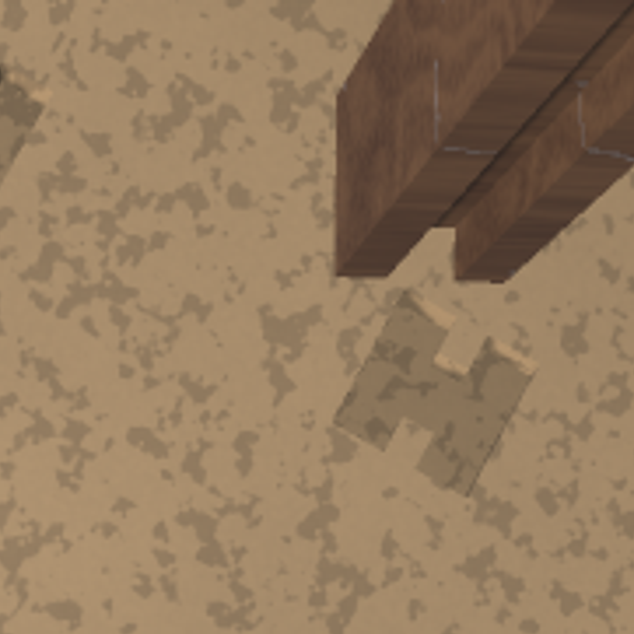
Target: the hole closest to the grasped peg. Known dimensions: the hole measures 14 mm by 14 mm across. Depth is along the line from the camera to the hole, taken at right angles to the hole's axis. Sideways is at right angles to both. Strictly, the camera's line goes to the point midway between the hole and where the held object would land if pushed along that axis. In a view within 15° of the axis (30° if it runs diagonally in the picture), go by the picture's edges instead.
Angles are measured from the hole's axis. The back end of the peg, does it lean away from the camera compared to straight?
No
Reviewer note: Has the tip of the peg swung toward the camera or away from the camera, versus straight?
The tip has swung 2° away from the camera.
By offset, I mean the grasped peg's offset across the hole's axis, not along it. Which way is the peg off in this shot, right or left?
It's off to the left.
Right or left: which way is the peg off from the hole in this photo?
It's off to the left.
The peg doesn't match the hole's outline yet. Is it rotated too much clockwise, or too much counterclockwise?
It's rotated too much counterclockwise.
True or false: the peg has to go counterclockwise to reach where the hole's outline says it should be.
False.
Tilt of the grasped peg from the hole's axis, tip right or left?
left
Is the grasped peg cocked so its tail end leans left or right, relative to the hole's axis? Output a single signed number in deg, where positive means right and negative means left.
+7
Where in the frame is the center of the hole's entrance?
(435, 393)
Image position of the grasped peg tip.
(418, 193)
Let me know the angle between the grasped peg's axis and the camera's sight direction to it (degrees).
25
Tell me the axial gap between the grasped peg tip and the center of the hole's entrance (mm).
36
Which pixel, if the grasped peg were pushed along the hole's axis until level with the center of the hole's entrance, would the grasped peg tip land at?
(333, 372)
